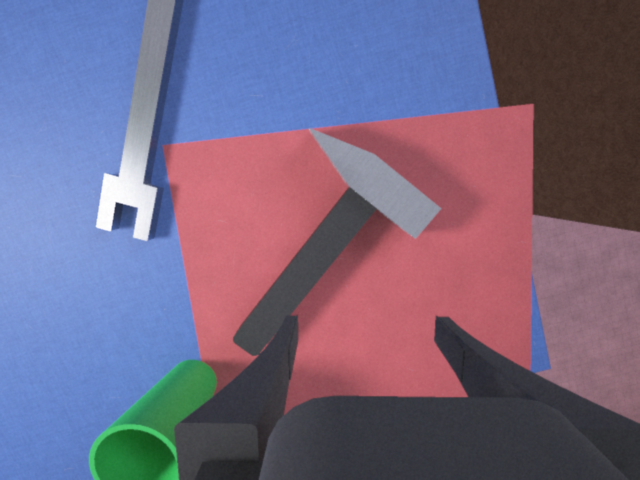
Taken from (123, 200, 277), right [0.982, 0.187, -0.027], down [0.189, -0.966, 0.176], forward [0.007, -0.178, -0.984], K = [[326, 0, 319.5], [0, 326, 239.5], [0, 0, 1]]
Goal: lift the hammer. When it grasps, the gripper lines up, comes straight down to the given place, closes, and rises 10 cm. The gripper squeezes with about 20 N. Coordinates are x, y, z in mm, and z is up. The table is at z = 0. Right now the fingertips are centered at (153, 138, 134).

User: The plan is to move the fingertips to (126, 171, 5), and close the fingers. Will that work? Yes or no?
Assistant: No

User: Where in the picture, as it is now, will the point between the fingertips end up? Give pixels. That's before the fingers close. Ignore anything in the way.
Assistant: (326, 217)

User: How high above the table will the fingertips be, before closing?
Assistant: 5 mm
